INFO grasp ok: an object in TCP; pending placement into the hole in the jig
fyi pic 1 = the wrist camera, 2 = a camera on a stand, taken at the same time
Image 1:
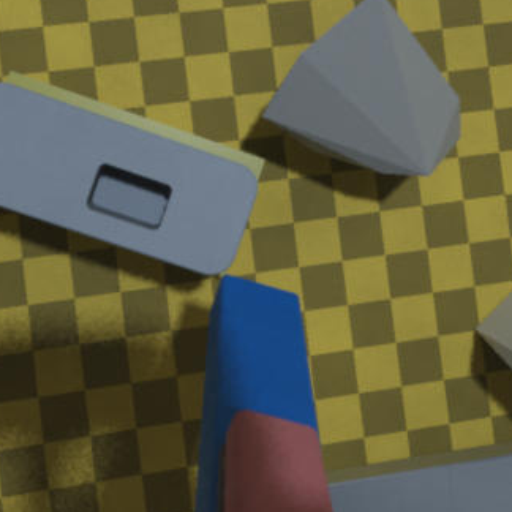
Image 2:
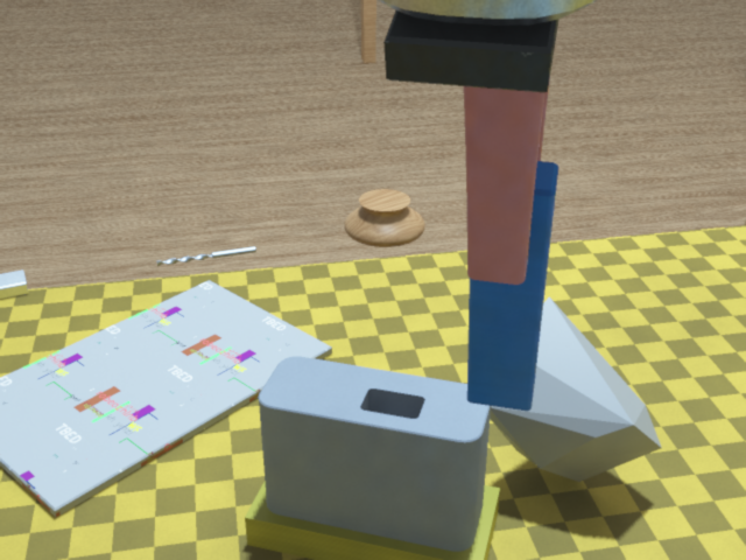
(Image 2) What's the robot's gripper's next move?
Tilt the object's tail end 2 deg right and 18 deg farther from the camera, pivoting on its tip. Roll it 3 deg clockwise, as seen from its tail end. Move the object 30.7 mm left and 17.3 mm farther from the camera. Then guide it straight in.
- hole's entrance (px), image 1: [129, 197]
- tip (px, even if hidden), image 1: [254, 303]
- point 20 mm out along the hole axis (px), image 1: [124, 202]
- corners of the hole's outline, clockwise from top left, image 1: [100, 161], [174, 186], [157, 232], [84, 207]
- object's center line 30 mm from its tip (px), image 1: [256, 382]
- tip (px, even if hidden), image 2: [500, 393]
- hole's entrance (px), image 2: [392, 403]
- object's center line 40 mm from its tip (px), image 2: [507, 296]
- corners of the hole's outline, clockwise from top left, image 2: [369, 387], [426, 397], [417, 419], [358, 409]
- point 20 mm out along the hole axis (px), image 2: [393, 348]
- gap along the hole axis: 19.3 mm
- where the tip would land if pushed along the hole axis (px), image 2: [496, 447]
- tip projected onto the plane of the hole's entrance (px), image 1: [246, 288]
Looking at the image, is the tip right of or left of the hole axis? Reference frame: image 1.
right
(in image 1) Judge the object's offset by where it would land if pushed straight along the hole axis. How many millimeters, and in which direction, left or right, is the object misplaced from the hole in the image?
27.6 mm, right
